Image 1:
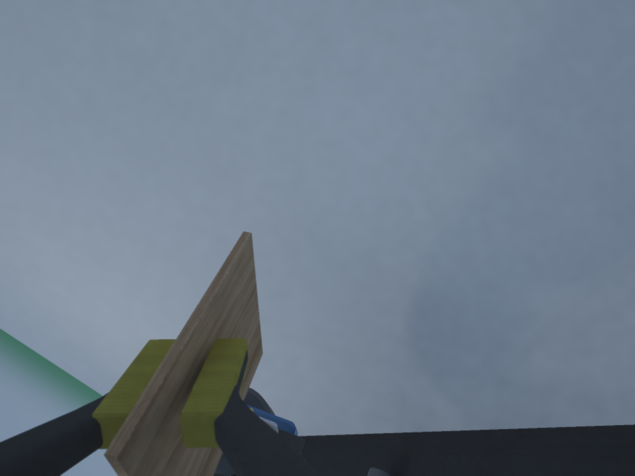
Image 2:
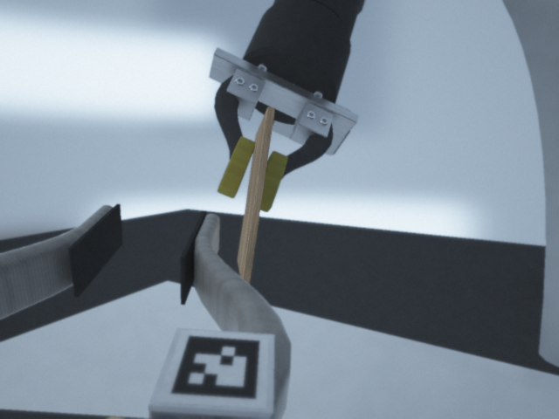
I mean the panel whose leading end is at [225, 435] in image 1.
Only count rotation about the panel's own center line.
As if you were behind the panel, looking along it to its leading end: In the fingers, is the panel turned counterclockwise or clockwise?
clockwise
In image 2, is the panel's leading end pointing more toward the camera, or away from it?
toward
